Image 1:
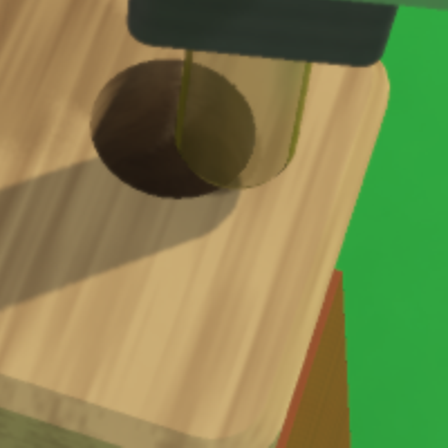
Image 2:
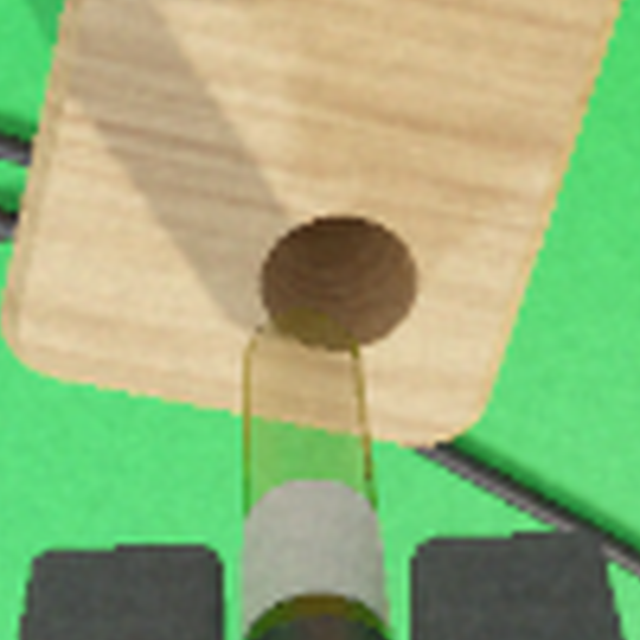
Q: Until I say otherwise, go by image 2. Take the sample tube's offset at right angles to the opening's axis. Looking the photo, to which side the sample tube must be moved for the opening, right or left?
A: Right

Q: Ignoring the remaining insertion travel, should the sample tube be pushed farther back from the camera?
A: No.

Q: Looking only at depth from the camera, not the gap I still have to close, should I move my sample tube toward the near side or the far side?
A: Toward the near side.

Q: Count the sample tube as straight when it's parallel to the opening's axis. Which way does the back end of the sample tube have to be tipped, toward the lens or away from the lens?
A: Away from the lens

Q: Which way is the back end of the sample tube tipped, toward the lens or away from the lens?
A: Toward the lens

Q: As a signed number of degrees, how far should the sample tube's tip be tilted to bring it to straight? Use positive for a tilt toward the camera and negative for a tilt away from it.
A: +3°
